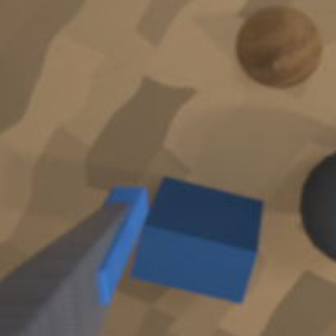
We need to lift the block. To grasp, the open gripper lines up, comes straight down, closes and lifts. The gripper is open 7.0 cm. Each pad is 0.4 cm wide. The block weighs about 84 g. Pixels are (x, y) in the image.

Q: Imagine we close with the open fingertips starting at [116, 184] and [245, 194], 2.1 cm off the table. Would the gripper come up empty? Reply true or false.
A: true
